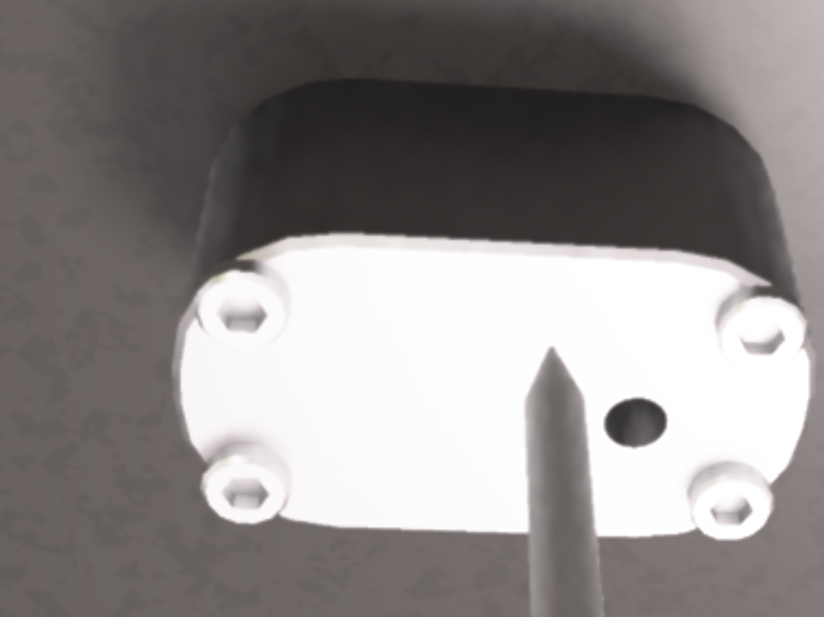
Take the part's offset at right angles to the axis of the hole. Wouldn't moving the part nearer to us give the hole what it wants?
No
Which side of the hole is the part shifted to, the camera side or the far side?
The camera side, 16 mm.
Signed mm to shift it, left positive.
-6 mm
